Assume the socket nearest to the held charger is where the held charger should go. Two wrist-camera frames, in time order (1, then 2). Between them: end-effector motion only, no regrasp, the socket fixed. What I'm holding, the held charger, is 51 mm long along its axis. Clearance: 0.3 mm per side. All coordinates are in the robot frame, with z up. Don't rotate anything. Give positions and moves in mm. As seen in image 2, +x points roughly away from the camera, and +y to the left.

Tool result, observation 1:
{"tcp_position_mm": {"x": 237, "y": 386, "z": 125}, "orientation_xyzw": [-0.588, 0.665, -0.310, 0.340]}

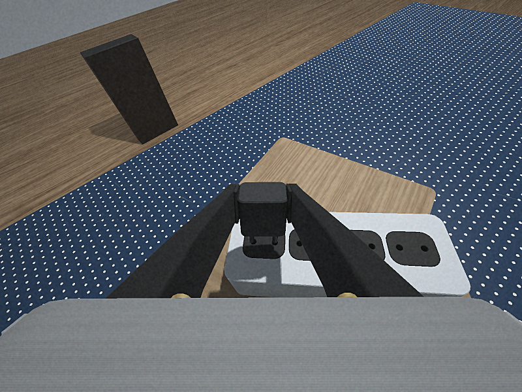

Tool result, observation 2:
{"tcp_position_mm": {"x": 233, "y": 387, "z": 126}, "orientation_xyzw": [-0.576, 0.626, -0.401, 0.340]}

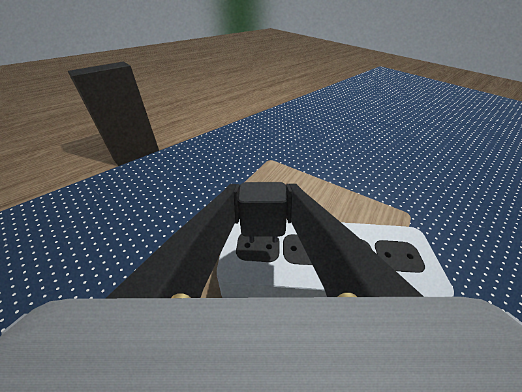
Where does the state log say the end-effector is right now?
{"x": 233, "y": 387, "z": 126}
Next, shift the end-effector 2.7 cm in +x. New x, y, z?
{"x": 260, "y": 387, "z": 126}
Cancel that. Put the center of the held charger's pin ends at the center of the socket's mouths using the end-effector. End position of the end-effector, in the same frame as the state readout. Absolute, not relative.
{"x": 239, "y": 390, "z": 111}
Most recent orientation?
[-0.576, 0.626, -0.401, 0.340]
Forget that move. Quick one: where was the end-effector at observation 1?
{"x": 237, "y": 386, "z": 125}
